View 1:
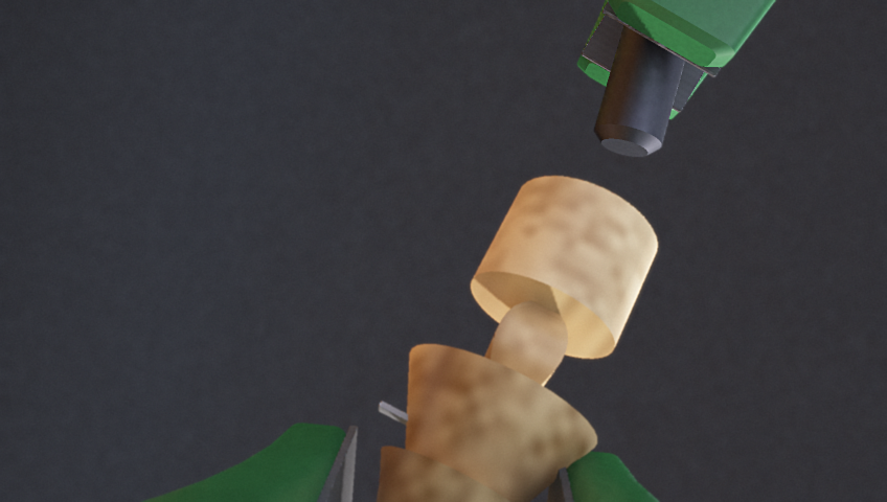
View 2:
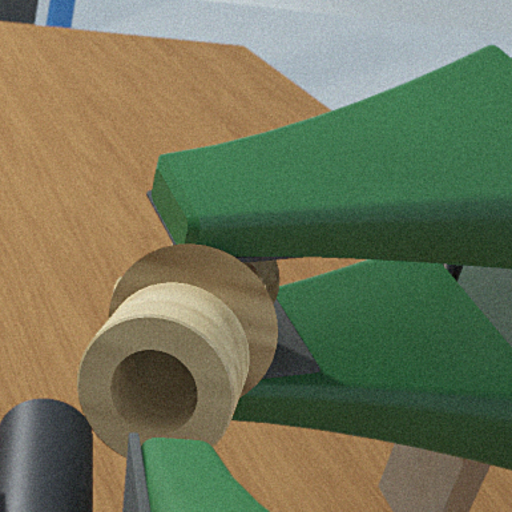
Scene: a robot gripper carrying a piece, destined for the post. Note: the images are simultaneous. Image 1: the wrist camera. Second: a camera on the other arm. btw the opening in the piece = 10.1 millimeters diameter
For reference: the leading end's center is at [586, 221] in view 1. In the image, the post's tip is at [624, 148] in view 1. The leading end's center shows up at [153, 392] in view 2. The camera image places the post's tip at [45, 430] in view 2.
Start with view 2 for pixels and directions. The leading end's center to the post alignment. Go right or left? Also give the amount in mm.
Left, 12 mm
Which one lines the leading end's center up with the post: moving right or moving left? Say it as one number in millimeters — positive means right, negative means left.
-12
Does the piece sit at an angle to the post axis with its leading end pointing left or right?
Left
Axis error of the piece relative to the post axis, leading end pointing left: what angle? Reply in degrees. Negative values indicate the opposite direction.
14
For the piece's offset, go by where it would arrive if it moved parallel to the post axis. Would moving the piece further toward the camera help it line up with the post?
Yes
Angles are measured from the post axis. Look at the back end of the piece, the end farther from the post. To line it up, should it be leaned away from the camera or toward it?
Toward it
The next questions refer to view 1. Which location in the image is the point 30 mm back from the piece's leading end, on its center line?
[482, 437]
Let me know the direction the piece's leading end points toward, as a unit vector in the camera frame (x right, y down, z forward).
[0.45, -0.80, 0.39]
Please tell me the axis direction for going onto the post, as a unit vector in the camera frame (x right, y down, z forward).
[0.29, -0.95, 0.14]
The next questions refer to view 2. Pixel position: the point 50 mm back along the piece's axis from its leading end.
[218, 280]
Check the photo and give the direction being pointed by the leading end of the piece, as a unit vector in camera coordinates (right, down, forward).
[-0.29, 0.18, -0.94]
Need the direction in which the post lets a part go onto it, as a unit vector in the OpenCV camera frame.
[-0.04, 0.39, -0.92]
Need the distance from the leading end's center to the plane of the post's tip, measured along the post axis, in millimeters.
14 mm
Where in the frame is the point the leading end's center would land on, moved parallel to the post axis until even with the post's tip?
[160, 470]
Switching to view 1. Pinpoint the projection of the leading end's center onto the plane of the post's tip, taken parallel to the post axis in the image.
[617, 115]
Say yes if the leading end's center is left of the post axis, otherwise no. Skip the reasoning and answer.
Yes
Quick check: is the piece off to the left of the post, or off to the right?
It's off to the left.
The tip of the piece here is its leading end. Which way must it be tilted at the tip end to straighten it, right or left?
left
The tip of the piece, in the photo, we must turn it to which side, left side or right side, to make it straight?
left
